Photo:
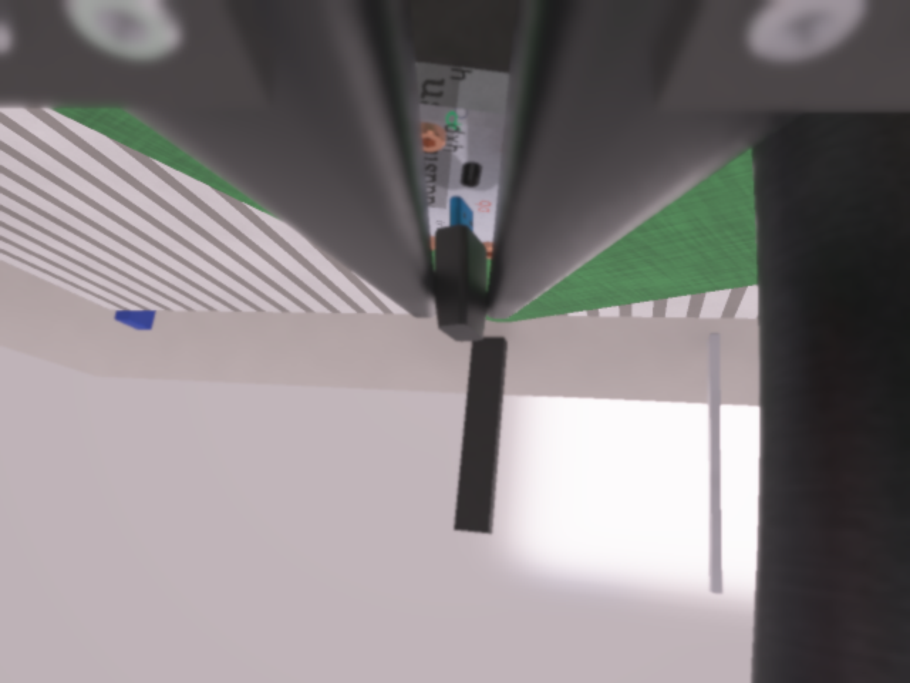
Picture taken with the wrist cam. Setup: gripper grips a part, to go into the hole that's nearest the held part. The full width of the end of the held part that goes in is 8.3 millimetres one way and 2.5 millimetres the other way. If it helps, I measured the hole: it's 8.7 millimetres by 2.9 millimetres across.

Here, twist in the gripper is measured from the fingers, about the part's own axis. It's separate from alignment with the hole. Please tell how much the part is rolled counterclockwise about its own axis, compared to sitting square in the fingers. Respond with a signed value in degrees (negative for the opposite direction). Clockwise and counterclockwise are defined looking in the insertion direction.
21
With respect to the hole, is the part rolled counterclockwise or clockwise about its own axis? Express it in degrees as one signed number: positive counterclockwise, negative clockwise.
25
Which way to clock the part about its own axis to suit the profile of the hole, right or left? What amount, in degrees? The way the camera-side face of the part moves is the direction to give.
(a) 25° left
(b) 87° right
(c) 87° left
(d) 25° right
d
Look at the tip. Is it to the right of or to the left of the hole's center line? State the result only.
left
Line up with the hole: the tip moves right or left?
right
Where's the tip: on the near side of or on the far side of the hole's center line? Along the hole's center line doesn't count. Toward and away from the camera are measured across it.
far side
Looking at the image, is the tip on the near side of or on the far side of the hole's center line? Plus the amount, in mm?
far side, 0.9 mm
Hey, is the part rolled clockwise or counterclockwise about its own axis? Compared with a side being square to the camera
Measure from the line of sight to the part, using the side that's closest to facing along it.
counterclockwise
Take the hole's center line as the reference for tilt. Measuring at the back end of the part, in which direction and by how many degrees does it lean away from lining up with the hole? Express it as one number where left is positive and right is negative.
-5°
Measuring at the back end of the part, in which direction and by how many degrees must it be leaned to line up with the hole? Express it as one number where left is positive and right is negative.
+5°
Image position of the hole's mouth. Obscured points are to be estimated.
(471,174)
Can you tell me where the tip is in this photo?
(461,204)
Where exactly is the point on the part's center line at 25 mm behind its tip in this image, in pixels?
(461,330)
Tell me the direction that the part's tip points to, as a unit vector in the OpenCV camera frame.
[0.01, -0.96, 0.28]
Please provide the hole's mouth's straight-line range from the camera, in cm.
13.0 cm
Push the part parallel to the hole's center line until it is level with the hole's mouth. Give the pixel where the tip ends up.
(464,176)
